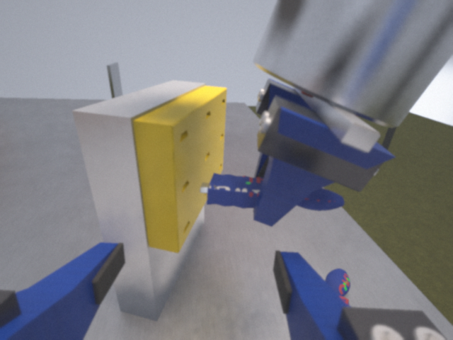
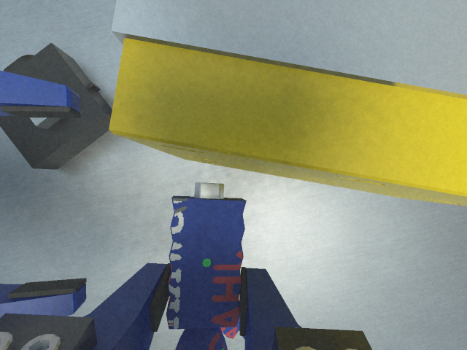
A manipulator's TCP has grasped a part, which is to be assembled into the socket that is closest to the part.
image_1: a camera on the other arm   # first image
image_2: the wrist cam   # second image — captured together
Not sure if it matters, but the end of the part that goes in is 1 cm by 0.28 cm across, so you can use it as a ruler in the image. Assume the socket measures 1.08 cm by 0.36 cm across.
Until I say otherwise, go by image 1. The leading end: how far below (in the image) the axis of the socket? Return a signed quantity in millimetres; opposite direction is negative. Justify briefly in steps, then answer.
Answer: Leading end at (201, 186), socket at (185, 185)
Gap along the axis ≈ 7.5 mm
Pushed straight in, it lands at (188, 184)
Its miss has a component of 1.8 px up in the image
Scale that way ≈ 1.84 px/mm
Offset = 1.8 / 1.84 = 1.0 mm
Final answer: -1.0
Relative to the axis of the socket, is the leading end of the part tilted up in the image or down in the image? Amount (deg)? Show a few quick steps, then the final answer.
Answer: Leading end at (201, 186)
50 mm back along its center line: (293, 196)
If it were straight, that would be at (294, 202)
The difference has a component of 6.1 px up in the image
At about 1.9 px/mm, that's 6.1 / 1.9 = 3.2 mm
Its back end leans asin(3.2 / 50) = 4° that way, so its leading end points down in the image
Final answer: Down, 4°
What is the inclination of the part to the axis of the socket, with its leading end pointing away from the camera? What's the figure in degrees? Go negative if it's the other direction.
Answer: -6
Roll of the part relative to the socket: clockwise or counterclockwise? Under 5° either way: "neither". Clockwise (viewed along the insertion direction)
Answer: Clockwise
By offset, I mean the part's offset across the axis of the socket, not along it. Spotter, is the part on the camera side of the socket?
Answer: No
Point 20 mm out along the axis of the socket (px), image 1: (221, 191)
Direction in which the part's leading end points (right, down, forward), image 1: [-0.99, -0.10, 0.06]
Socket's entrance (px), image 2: (199, 158)
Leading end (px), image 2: (209, 183)
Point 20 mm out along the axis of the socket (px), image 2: (189, 218)
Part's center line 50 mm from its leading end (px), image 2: (202, 330)
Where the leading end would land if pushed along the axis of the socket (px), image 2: (213, 161)
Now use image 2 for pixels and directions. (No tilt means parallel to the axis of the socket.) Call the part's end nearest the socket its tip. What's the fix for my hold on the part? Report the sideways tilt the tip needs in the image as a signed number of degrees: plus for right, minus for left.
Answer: 7°
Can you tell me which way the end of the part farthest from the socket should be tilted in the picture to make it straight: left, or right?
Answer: Left
